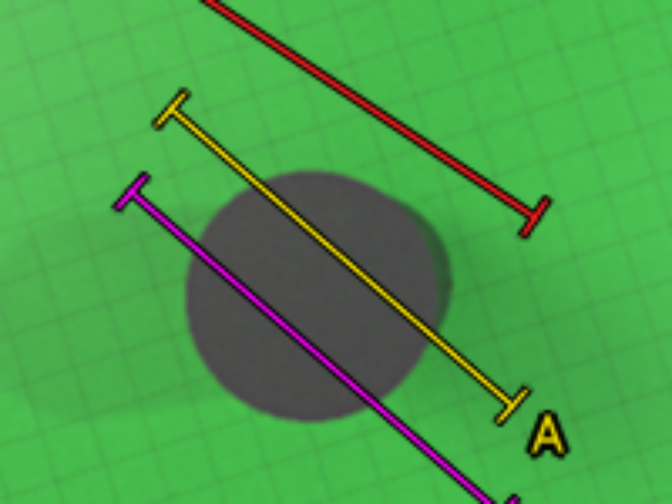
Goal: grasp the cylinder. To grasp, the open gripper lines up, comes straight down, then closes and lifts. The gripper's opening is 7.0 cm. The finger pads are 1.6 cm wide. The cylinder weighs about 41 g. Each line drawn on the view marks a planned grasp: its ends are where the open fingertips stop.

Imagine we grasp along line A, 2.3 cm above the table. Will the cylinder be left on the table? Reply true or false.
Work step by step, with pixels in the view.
Open fingertips: (171, 109) and (512, 405)
Way in: clear.
The fingers overlap it by 3.5 cm from their tips.
Width at the pads: 3.1 cm
Once gripped, the pads press on it head-on.
Weight: about 41 g
Center of mass: (340, 288), 0.3 cm horizontally from the middle of where it's gripped
The pads can hold that.
Answer: false
